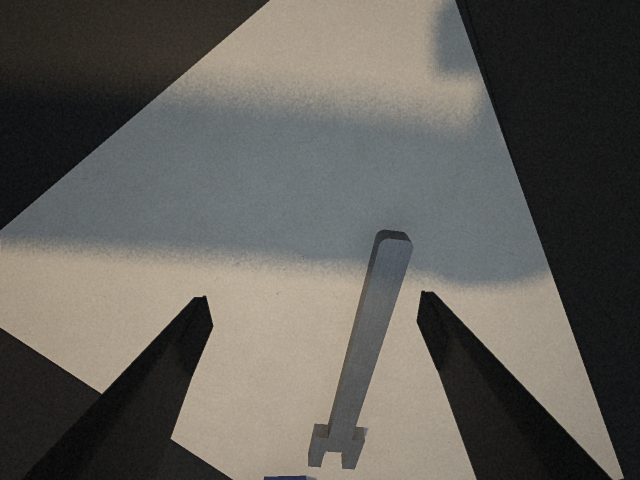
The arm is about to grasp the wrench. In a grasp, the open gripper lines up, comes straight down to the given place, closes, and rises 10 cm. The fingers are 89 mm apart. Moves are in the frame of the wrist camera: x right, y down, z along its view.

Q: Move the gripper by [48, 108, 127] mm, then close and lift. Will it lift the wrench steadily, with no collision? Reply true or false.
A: true
